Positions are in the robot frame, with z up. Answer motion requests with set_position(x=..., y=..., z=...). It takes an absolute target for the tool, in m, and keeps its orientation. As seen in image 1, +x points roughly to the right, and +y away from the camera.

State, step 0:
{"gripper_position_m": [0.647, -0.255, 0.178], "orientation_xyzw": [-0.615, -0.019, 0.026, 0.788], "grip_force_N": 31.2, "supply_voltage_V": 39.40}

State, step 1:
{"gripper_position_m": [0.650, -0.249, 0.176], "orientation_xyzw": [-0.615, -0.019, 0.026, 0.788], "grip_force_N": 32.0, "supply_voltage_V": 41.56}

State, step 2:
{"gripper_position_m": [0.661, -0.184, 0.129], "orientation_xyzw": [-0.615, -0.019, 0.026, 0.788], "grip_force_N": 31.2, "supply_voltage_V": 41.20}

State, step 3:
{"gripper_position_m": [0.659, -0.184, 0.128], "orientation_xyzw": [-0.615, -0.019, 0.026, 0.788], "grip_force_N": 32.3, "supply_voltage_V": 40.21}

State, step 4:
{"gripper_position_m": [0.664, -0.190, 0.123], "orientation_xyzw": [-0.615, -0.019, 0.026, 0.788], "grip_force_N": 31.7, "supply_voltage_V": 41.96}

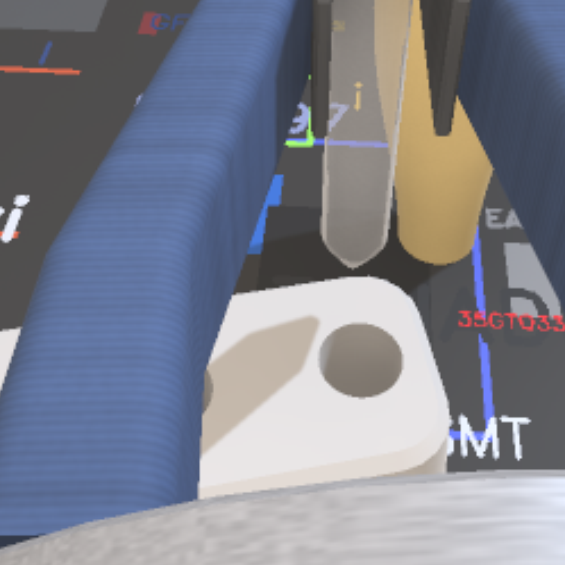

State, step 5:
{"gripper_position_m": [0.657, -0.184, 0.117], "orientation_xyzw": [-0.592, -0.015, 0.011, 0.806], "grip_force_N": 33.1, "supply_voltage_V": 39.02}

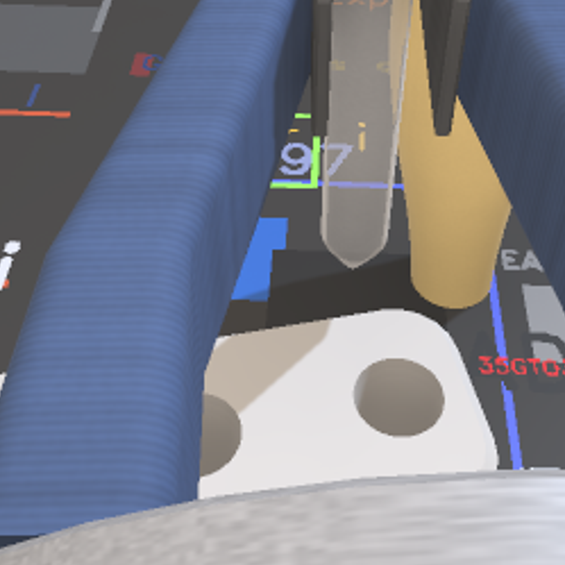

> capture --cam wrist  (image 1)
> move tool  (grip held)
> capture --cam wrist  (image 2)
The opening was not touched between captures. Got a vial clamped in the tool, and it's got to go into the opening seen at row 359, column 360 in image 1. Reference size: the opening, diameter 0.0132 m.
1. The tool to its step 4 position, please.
set_position(x=0.664, y=-0.190, z=0.123)
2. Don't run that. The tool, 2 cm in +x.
set_position(x=0.677, y=-0.184, z=0.117)
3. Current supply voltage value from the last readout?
39.02 V
